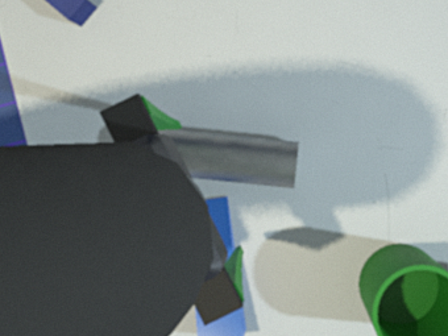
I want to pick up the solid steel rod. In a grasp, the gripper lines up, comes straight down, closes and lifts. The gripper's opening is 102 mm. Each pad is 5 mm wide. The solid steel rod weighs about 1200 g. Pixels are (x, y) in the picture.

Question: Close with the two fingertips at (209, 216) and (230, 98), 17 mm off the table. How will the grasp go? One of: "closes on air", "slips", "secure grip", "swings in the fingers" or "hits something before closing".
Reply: secure grip
